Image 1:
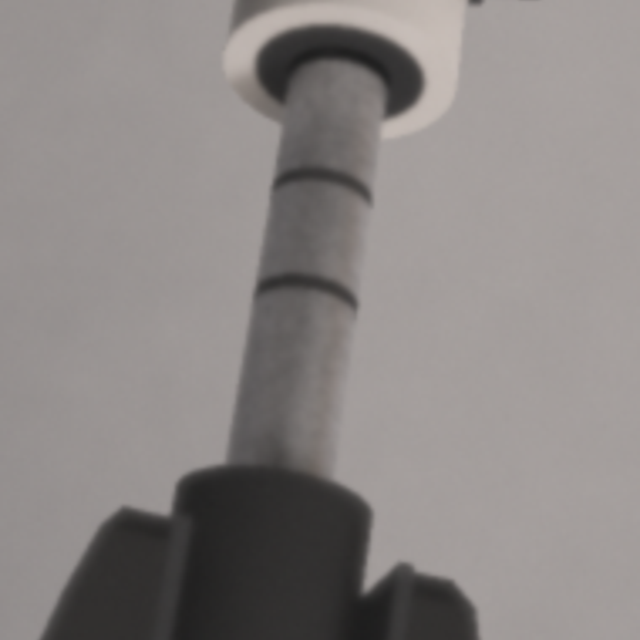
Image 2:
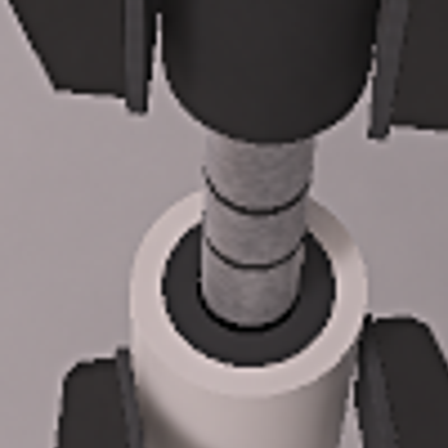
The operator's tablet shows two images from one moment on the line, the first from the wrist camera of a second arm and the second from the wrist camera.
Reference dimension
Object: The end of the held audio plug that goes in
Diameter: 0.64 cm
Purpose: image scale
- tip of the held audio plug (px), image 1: (339, 77)
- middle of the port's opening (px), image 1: (339, 75)
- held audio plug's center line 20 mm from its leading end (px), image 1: (298, 350)
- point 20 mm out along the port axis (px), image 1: (298, 348)
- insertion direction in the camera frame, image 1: [0.16, -0.80, 0.58]
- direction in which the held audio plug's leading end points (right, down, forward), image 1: [0.16, -0.80, 0.58]
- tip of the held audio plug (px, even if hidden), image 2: (248, 286)
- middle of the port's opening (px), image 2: (249, 287)
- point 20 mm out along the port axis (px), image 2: (260, 140)
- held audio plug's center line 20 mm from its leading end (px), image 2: (260, 140)
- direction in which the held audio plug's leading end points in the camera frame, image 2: [0.06, 0.46, 0.89]
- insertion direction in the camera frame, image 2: [0.06, 0.46, 0.89]
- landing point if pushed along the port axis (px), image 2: (248, 287)
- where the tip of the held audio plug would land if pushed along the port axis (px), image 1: (339, 75)
